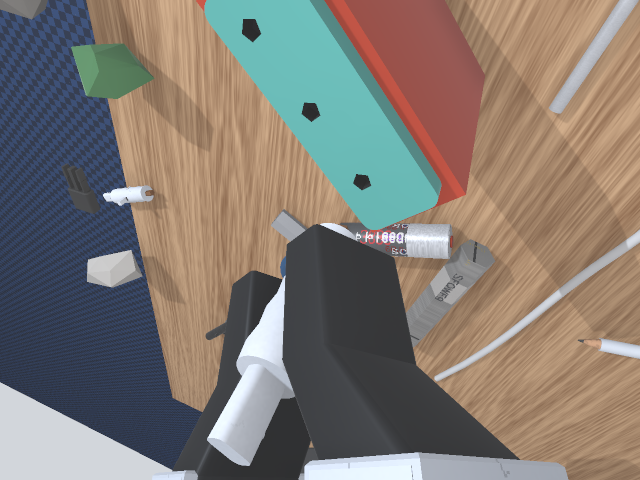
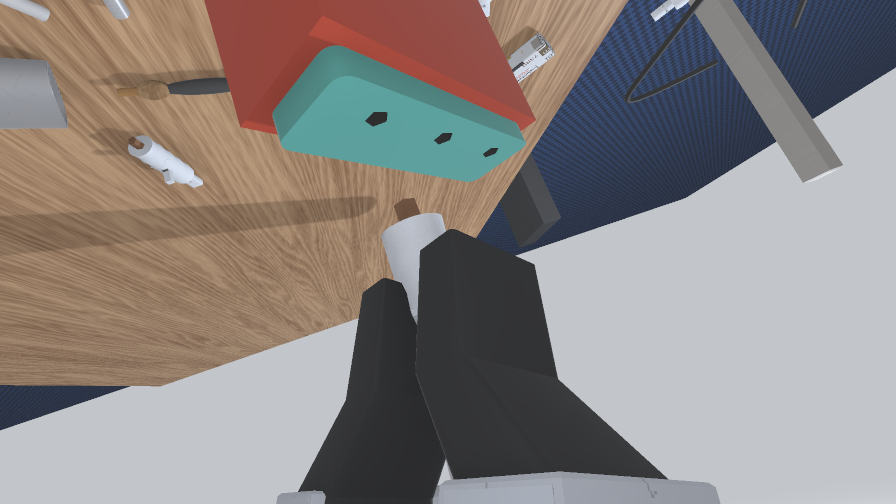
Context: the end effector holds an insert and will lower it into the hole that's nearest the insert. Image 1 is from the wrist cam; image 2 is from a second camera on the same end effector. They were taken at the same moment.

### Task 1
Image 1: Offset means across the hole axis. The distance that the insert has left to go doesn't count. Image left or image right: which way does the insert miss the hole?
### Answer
Image right
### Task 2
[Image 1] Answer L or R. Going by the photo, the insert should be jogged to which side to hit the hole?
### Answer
L
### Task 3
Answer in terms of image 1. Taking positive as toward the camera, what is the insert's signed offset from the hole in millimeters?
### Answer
-0.9 mm
